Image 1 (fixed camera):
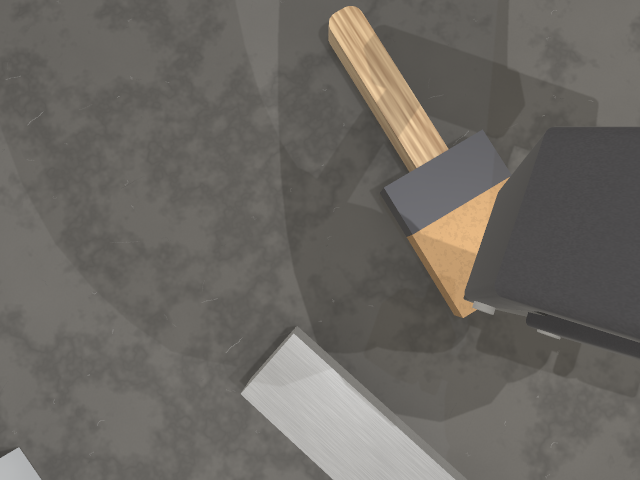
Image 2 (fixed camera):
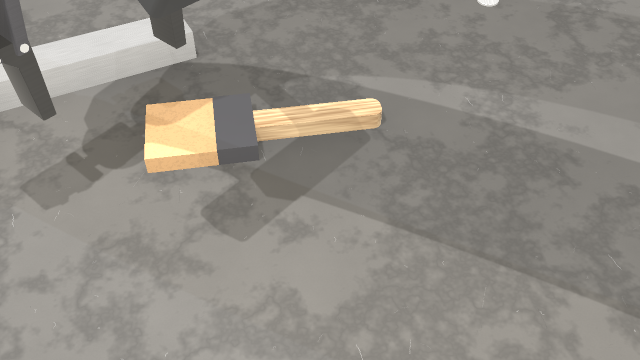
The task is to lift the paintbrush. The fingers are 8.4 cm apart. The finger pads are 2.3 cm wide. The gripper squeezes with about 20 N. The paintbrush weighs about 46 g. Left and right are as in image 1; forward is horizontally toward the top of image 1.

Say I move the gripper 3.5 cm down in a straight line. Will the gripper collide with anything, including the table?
No
